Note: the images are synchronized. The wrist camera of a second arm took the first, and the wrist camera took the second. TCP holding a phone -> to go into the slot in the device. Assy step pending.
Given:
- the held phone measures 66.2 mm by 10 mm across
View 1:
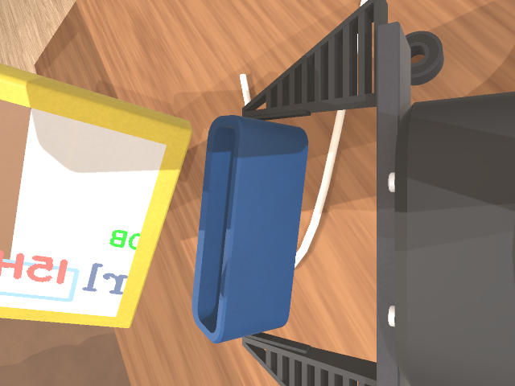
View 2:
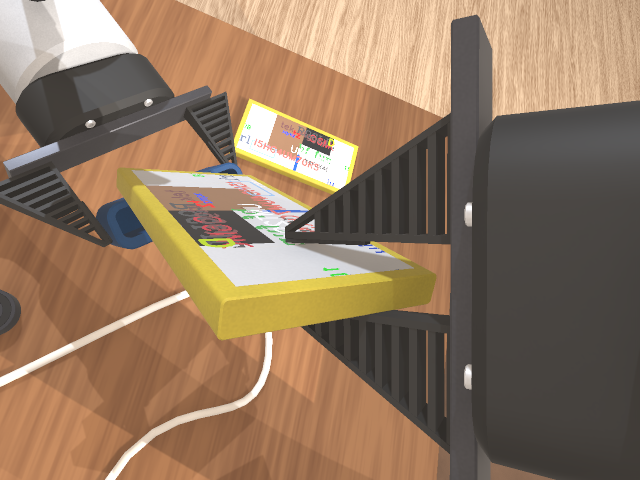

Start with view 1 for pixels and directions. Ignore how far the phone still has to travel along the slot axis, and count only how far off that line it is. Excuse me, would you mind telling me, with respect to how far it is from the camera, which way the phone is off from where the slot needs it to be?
Too near the camera
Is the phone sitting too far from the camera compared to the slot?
No
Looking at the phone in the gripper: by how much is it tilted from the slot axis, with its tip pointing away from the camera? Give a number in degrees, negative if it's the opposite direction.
-12
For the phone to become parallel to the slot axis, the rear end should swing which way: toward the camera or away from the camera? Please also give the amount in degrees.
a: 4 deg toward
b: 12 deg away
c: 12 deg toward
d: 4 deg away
c
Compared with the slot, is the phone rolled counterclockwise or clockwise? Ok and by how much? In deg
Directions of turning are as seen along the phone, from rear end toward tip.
clockwise, 22 deg
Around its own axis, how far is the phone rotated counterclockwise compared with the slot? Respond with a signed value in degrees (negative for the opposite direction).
-22
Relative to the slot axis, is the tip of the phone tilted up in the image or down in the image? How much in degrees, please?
down, 13 deg
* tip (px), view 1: (158, 232)
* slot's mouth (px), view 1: (215, 228)
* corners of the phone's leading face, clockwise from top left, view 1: (190, 122), (192, 132), (130, 328), (133, 305)
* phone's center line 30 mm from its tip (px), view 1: (39, 211)
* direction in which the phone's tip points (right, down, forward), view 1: [0.91, 0.24, 0.35]
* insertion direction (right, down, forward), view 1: [0.82, 0.05, 0.57]
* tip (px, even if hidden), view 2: (190, 181)
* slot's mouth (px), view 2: (184, 200)
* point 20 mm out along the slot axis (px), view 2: (198, 199)
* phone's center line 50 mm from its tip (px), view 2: (227, 209)
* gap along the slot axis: 24 mm
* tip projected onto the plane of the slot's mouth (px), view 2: (174, 184)
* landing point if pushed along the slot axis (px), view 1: (230, 229)
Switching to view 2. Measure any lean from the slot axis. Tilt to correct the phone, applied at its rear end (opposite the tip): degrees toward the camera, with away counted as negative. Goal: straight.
-6°
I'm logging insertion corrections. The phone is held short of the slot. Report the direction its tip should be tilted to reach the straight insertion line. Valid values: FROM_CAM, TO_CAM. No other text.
TO_CAM
